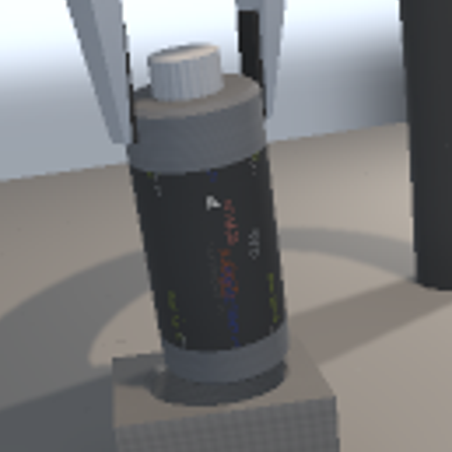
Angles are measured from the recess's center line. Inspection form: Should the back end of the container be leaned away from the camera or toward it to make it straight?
The back end should be leaned 9° away from the camera.

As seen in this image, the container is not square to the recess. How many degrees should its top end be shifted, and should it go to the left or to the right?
3 degrees, to the right

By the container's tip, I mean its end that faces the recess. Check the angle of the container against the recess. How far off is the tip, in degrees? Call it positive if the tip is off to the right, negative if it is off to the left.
+3°

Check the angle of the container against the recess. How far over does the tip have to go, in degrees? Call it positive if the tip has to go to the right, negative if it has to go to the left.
-3°

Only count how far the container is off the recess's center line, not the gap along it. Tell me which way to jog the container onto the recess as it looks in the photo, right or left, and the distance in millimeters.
Left, 5 millimeters

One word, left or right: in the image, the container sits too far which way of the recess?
right
